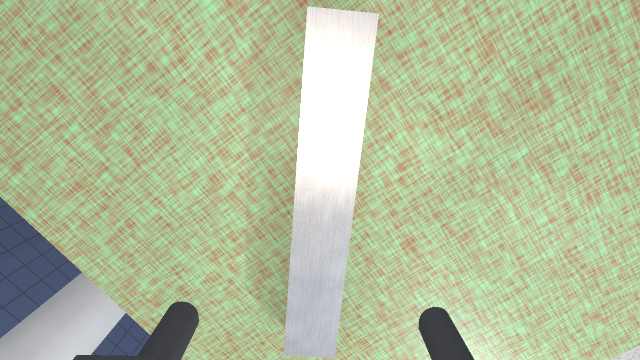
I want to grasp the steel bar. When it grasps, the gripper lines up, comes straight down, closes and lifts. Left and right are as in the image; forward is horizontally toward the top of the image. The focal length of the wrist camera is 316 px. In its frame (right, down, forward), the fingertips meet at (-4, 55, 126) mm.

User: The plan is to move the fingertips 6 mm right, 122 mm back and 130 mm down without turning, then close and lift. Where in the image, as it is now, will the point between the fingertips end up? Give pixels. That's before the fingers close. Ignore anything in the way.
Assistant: (320, 326)

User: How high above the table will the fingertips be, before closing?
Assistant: 11 mm

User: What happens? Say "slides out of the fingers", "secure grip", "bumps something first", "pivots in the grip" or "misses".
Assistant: pivots in the grip

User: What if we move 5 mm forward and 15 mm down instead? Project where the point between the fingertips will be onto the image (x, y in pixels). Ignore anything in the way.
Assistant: (310, 283)

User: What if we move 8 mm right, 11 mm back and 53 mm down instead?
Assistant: (326, 267)

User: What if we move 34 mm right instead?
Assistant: (394, 316)

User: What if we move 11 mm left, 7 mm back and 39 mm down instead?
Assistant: (289, 275)
